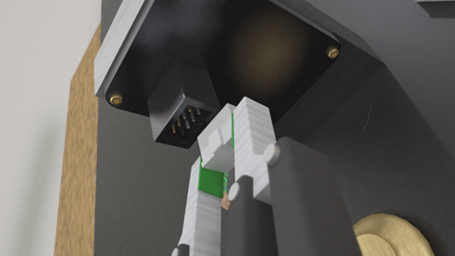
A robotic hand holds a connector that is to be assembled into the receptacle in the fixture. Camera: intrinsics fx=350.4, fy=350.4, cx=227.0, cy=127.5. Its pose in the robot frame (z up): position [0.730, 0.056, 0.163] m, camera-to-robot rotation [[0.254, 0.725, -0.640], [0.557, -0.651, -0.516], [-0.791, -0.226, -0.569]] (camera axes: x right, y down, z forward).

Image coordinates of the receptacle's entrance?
[187, 125]
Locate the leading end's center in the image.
[223, 124]
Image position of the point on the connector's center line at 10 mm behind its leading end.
[229, 144]
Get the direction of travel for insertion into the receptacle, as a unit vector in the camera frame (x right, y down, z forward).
[-0.25, -0.72, 0.64]
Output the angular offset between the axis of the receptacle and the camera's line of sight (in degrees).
48°
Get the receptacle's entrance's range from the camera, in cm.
13.8 cm
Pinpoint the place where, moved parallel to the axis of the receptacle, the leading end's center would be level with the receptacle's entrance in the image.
[219, 113]
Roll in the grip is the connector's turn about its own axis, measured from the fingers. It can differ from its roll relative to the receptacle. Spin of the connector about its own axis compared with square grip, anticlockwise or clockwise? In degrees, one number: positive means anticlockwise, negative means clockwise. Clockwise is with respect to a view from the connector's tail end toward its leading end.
-5
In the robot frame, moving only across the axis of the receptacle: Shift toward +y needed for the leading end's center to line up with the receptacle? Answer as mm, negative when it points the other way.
-10.2
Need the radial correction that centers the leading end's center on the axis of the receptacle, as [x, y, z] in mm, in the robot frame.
[0.0, -10.2, 8.9]
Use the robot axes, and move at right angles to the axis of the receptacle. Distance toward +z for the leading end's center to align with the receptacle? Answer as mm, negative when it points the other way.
+8.9
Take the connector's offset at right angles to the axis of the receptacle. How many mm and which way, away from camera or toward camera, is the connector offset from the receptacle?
1.3 mm toward the camera.
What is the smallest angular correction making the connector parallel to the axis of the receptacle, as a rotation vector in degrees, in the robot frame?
[0, 1, 1]
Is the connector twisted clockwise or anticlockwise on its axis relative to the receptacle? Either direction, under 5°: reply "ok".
ok
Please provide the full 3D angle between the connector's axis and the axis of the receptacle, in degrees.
2°
